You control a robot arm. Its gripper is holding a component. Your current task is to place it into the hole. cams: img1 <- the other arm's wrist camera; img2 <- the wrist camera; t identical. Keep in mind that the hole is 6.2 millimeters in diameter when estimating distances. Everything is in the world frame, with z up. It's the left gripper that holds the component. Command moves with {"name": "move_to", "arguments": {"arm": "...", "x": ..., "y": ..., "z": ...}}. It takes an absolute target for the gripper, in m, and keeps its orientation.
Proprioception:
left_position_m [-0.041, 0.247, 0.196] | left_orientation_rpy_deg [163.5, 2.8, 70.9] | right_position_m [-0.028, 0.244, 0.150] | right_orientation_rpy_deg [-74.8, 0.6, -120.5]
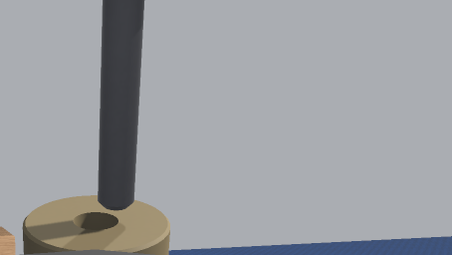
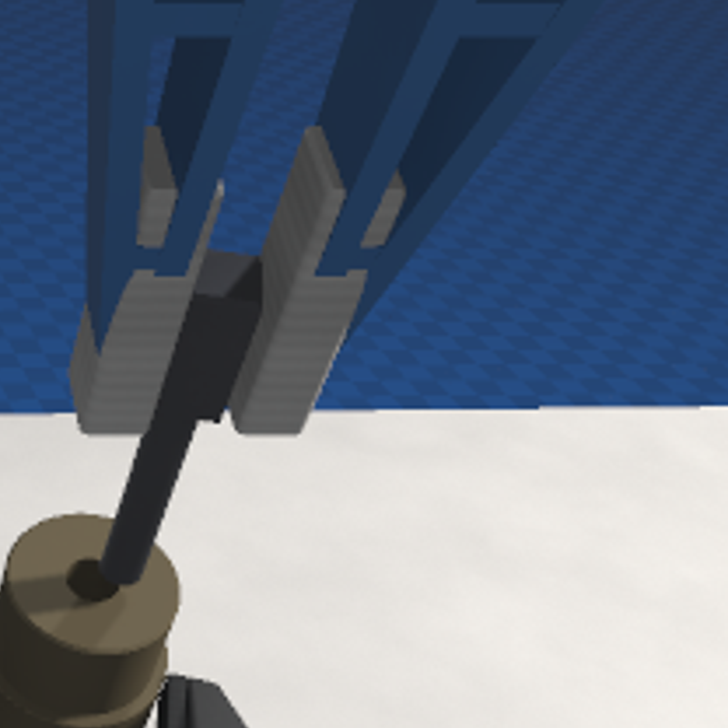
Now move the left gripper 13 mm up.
{"name": "move_to", "arguments": {"arm": "left", "x": -0.041, "y": 0.247, "z": 0.209}}
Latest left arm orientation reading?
[163.5, 2.8, 70.9]
